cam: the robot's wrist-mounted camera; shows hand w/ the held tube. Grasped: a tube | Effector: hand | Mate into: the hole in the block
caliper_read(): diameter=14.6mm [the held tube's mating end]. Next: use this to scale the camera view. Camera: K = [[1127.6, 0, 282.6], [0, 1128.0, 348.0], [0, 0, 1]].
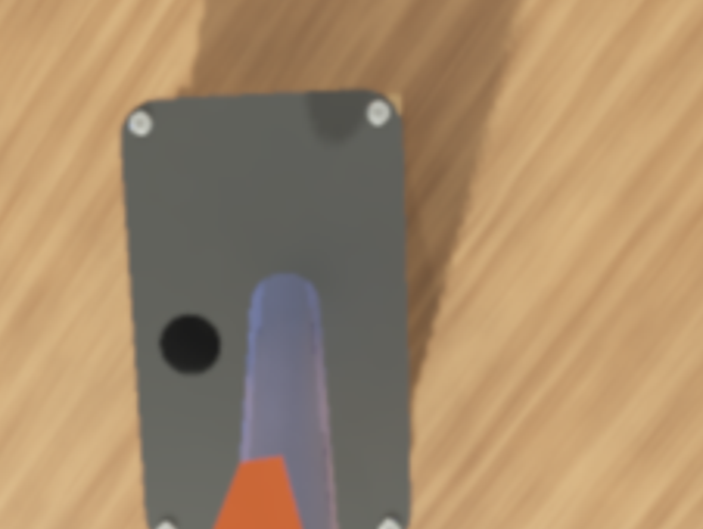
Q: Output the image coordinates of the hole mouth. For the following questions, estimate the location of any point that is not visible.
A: (190, 344)
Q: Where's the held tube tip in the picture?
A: (285, 303)
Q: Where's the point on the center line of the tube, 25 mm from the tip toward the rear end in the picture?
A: (285, 350)
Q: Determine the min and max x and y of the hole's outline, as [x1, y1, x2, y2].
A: [159, 313, 221, 375]
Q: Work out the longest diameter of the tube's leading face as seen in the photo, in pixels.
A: 61
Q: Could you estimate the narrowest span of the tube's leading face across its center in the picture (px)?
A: 56
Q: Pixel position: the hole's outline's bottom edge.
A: (190, 375)
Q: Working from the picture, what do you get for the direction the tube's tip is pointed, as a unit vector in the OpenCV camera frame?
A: [0.00, -0.40, 0.92]
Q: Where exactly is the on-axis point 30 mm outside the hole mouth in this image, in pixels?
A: (167, 369)
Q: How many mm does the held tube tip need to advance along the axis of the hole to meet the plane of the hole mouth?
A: Unclear from nearly end-on: probably 9 to 37 mm. A look from the side would settle it.
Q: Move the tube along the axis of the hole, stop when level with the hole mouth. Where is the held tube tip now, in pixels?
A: (293, 289)
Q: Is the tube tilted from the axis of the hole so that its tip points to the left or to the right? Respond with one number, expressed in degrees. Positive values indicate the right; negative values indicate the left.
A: -5
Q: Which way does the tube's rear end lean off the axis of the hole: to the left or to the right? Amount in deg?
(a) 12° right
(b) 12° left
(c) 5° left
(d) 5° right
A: d
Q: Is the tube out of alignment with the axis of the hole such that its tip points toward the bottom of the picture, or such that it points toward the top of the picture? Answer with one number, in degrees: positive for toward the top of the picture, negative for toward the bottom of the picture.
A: +13
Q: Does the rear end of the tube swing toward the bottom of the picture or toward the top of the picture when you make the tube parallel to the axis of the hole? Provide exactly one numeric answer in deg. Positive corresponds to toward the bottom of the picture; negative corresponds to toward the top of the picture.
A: -13
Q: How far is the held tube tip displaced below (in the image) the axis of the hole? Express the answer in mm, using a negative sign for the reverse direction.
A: -13.5
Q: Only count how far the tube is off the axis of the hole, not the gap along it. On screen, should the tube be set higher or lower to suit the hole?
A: lower
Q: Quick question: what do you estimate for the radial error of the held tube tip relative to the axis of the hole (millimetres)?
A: 28.3
